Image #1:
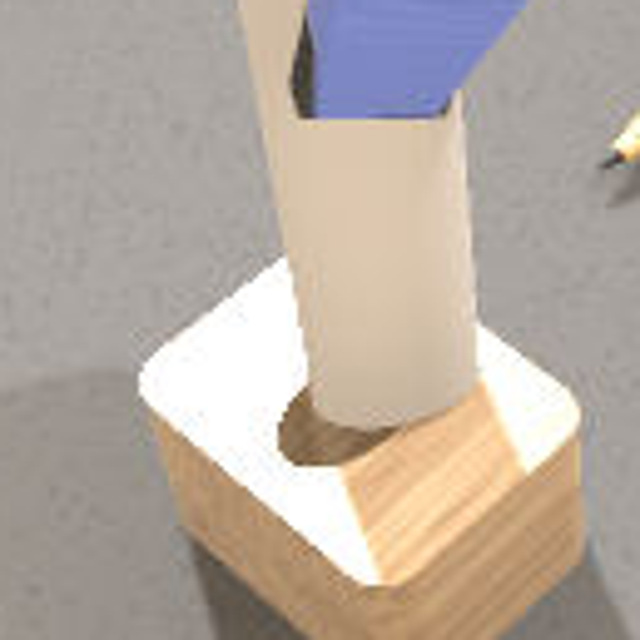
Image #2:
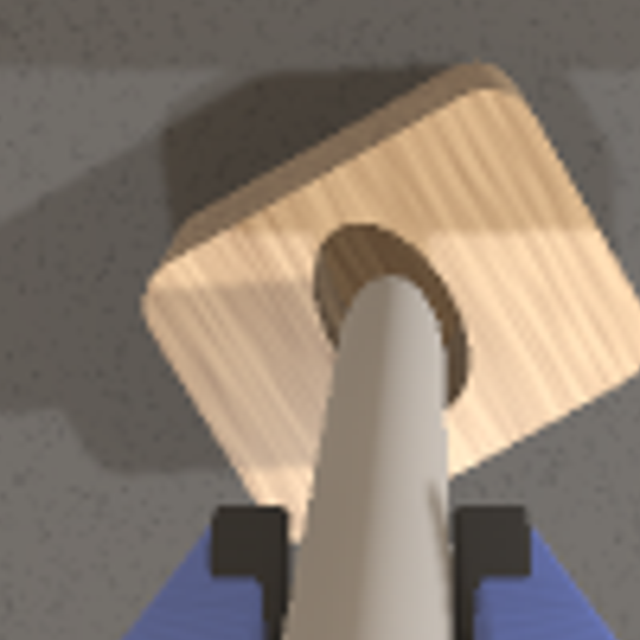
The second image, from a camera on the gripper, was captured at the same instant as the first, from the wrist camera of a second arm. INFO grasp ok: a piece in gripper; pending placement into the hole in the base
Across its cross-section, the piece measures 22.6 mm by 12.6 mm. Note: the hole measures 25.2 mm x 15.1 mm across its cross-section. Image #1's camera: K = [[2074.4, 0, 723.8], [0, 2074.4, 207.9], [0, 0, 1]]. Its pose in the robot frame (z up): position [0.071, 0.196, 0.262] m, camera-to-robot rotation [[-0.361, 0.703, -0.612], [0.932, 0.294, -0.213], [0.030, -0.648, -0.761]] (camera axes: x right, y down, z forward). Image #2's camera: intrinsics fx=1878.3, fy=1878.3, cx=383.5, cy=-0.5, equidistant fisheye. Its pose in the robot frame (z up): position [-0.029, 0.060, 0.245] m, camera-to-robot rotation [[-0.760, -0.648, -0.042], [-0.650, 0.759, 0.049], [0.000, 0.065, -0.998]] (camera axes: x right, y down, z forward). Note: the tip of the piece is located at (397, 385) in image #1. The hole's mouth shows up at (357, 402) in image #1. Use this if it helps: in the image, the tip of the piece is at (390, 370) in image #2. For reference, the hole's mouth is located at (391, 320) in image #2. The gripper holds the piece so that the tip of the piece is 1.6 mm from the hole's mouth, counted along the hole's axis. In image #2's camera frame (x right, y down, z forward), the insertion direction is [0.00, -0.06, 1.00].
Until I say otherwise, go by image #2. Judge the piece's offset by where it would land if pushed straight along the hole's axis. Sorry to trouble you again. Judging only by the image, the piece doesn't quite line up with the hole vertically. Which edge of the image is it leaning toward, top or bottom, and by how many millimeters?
Bottom, 5.6 mm
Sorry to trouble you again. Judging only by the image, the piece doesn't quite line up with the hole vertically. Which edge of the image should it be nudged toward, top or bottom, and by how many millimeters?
Top, 5.6 mm
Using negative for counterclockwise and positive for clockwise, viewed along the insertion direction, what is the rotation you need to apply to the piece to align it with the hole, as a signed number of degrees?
-30°
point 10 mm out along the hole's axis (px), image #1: (349, 357)
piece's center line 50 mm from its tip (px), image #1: (366, 138)
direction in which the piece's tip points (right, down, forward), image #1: [-0.05, 0.63, 0.77]
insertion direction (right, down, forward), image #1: [-0.03, 0.65, 0.76]
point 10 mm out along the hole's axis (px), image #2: (392, 341)
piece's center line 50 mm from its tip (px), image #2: (378, 520)
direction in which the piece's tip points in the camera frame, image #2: [0.02, -0.08, 1.00]
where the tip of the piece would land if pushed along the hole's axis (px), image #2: (390, 367)
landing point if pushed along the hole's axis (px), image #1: (398, 392)
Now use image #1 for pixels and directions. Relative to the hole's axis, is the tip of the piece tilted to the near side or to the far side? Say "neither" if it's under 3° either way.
neither
